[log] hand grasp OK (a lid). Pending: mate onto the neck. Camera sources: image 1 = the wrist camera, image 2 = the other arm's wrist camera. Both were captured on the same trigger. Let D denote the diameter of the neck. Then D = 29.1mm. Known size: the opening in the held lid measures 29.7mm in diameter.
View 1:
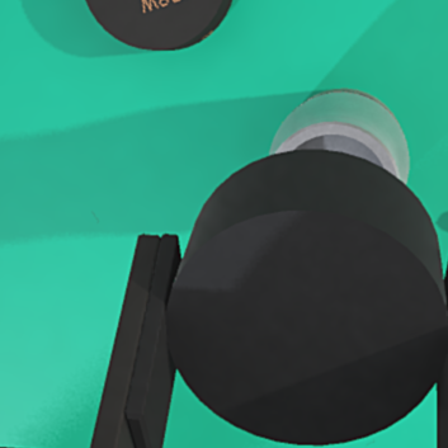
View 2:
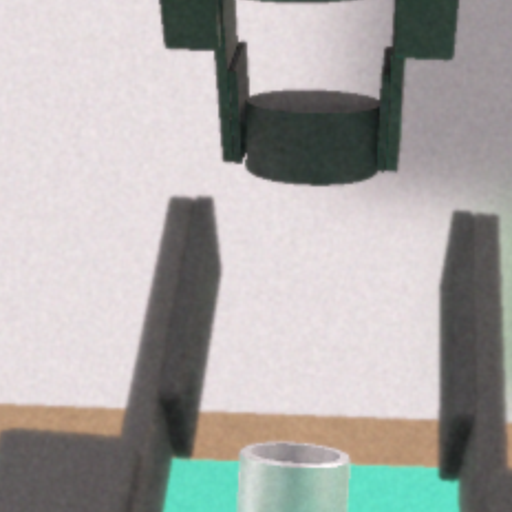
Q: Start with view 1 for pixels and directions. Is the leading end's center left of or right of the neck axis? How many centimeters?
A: 0.00 cm

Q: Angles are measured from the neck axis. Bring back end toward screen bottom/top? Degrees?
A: Toward screen top, 18°

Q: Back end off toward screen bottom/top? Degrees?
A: Toward screen bottom, 18°
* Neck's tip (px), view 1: (331, 191)
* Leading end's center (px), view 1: (312, 265)
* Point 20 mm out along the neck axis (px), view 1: (328, 205)
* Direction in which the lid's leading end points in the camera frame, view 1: [0.13, -0.54, 0.83]
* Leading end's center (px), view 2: (311, 169)
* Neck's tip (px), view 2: (295, 453)
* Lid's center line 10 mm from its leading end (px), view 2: (312, 131)
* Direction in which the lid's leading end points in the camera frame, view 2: [-0.02, 0.94, 0.34]
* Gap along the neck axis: 7.43 cm
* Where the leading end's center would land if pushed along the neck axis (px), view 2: (295, 453)
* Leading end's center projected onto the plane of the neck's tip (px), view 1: (331, 191)

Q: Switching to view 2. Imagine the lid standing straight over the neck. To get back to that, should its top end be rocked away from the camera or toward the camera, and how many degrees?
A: Away from the camera, 18 degrees.

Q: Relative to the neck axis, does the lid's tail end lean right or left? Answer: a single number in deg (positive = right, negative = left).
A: -1
